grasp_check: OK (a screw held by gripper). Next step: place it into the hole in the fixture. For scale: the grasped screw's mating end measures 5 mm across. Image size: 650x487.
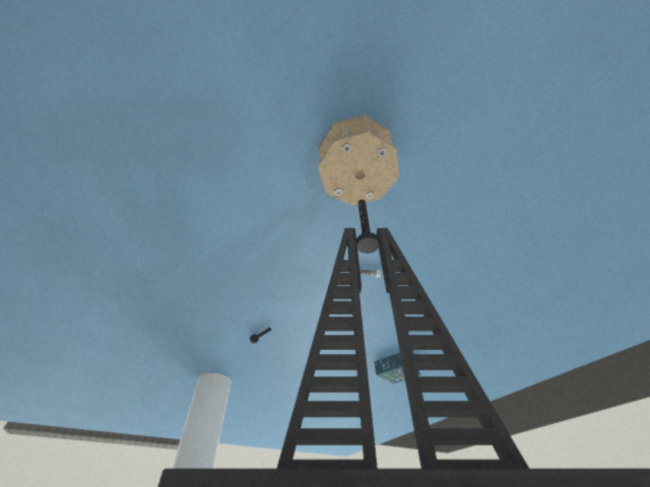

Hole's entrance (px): (360, 175)
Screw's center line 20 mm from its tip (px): (364, 223)
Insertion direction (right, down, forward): [0.00, -0.70, 0.71]
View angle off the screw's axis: 37.3°
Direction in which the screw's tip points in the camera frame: [0.00, -0.70, 0.71]
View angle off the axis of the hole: 32.3°
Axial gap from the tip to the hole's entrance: 25.7 mm
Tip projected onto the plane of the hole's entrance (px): (358, 179)
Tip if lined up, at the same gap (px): (363, 198)
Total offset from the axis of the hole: 3.2 mm
